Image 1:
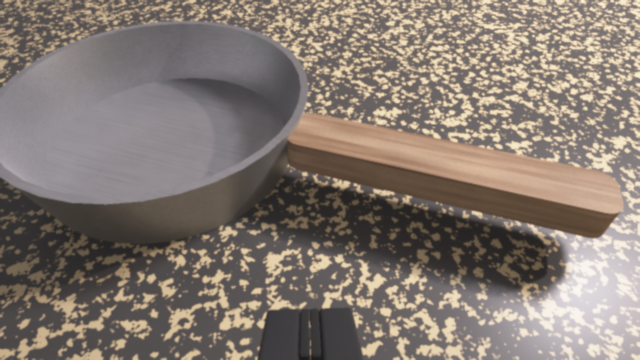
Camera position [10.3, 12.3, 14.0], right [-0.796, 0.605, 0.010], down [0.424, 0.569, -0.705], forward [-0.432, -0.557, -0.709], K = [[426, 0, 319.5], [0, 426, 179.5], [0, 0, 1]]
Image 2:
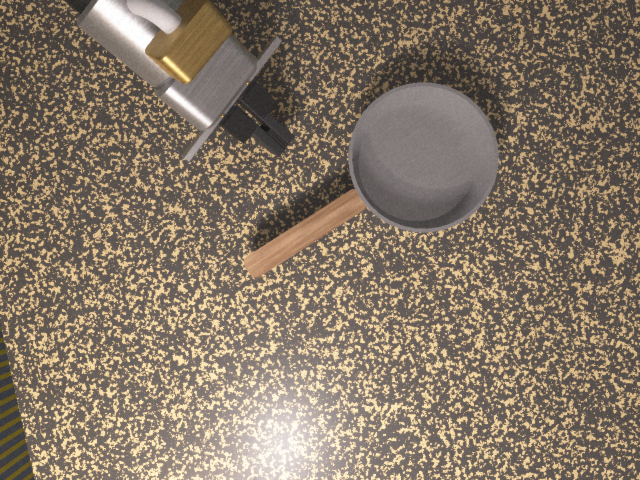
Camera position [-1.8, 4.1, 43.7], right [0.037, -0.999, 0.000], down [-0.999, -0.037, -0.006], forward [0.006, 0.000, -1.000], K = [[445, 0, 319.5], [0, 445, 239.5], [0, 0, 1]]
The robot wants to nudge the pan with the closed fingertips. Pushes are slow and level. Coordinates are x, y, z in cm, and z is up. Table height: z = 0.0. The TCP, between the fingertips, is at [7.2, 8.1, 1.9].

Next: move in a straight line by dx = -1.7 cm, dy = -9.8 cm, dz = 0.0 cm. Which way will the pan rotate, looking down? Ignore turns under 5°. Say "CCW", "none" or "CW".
none

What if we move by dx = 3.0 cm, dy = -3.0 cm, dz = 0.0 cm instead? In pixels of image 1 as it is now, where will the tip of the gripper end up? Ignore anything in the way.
[170, 326]

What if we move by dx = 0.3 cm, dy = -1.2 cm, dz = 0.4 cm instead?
[276, 314]
